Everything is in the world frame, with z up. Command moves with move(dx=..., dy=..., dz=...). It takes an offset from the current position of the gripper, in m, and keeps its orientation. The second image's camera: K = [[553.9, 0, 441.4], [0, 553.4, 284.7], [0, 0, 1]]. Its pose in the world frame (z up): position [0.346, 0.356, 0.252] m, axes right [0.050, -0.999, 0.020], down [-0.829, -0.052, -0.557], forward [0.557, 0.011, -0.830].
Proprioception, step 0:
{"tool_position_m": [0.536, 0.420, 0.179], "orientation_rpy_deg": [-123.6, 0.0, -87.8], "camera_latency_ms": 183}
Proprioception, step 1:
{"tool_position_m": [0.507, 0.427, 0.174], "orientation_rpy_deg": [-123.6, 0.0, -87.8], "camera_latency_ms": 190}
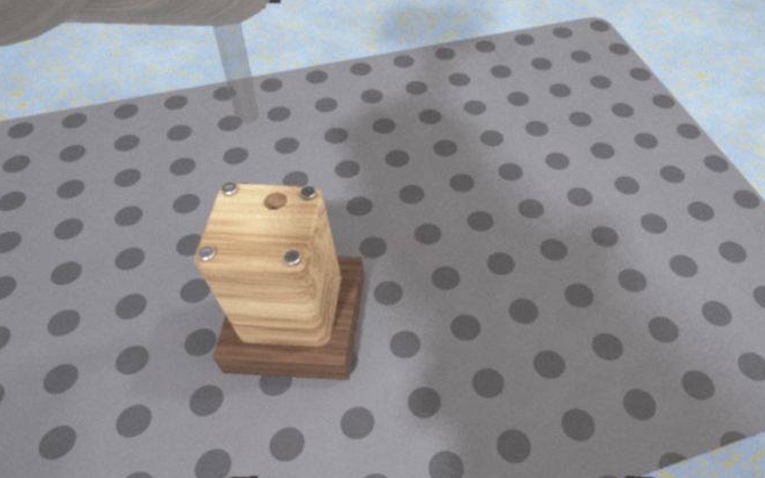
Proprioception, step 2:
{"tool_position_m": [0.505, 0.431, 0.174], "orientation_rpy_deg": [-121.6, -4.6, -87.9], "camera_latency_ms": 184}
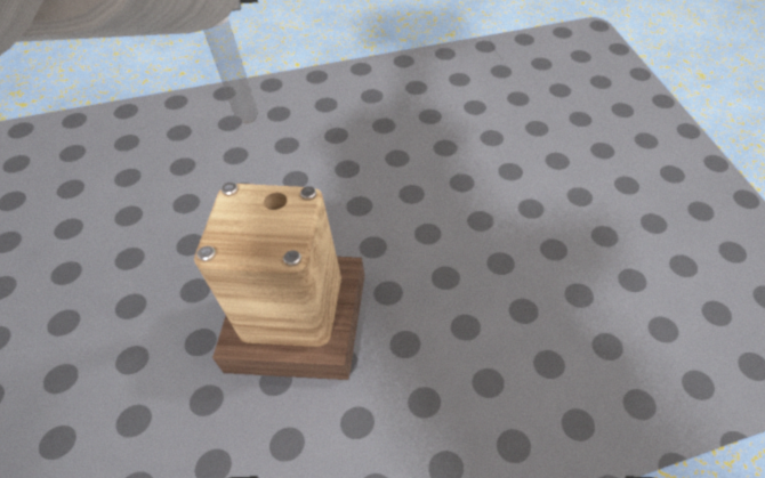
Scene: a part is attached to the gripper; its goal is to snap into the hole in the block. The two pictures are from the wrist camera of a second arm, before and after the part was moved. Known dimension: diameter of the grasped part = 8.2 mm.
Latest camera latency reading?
184 ms
